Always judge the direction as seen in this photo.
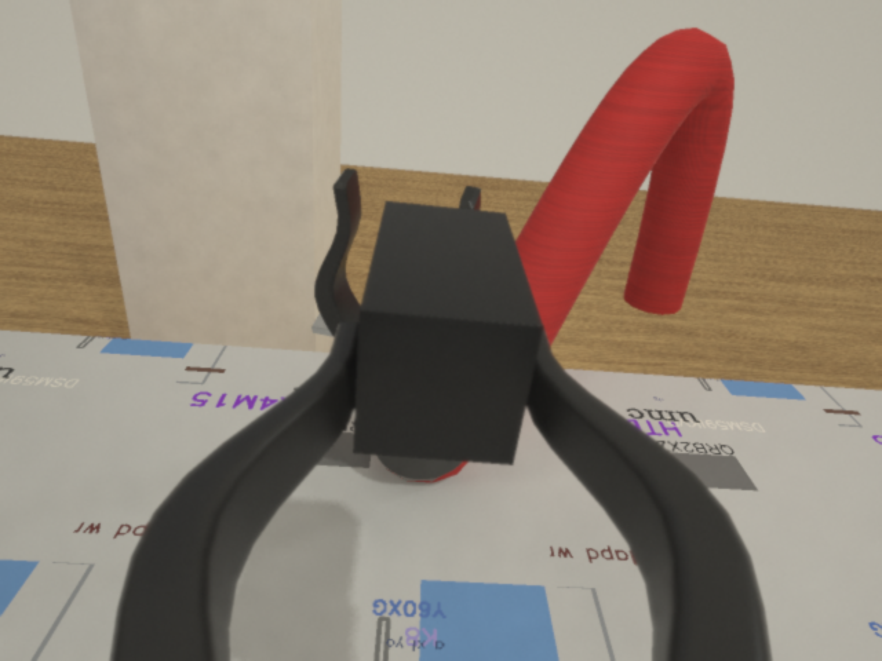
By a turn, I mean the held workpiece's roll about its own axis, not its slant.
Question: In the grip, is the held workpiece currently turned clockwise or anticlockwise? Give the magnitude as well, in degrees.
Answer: Clockwise, 6°
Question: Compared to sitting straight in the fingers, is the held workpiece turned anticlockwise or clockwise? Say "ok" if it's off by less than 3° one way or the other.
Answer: Clockwise
